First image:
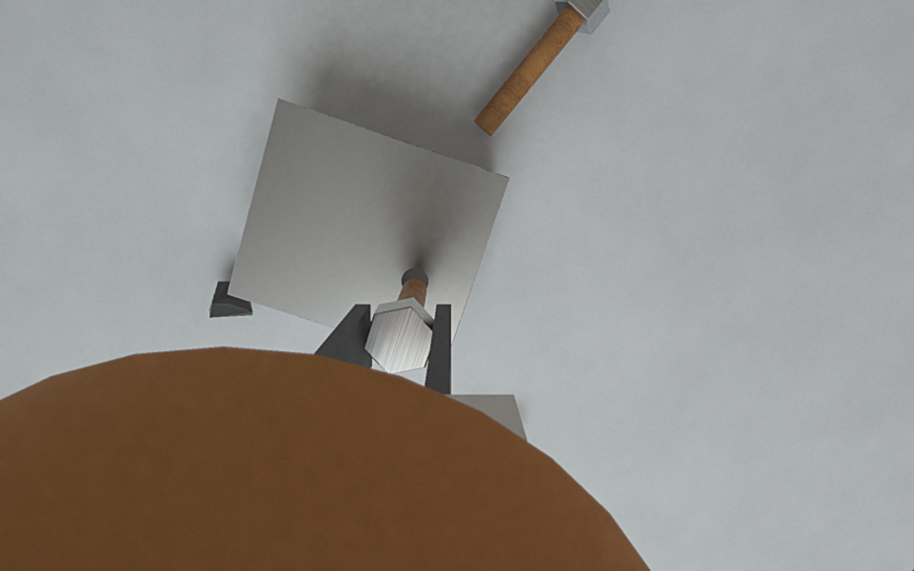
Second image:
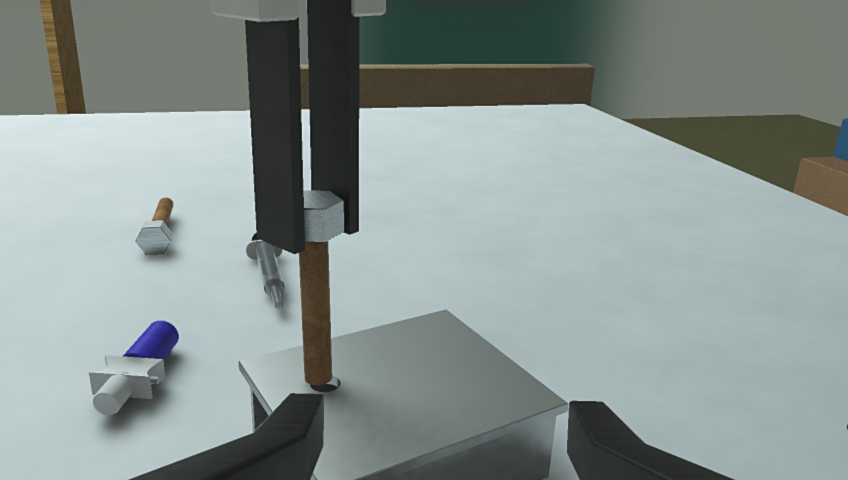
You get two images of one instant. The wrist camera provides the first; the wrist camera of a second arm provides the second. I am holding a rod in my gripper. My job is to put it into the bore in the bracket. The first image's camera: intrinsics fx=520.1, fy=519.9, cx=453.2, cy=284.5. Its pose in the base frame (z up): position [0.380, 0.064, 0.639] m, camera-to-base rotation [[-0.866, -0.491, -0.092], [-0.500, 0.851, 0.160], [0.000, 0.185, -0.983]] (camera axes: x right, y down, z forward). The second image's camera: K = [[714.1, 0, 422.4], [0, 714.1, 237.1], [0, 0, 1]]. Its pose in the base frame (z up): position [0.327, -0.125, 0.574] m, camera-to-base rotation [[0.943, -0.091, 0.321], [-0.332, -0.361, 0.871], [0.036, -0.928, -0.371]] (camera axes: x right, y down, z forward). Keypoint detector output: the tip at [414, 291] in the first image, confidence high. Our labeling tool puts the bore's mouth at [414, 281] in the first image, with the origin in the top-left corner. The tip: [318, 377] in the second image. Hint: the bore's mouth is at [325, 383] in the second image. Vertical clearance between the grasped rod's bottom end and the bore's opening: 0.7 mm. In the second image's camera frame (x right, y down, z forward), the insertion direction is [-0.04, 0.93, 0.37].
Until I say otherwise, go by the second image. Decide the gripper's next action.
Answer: Shift the rod 2.6 mm right and 3.3 mm closer to the camera. Then push it straight in.
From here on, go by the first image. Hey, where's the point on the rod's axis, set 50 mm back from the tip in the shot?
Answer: [405, 320]
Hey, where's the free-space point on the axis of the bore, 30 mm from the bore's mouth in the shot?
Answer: [408, 295]
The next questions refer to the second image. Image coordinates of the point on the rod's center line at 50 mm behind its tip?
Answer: [314, 259]
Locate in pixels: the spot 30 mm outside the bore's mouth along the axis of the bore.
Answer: [324, 314]
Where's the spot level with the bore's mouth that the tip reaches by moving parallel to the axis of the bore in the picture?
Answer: [318, 379]
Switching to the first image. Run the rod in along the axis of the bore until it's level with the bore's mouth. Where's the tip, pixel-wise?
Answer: [414, 290]
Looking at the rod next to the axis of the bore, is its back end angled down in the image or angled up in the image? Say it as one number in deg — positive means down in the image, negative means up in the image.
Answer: 0
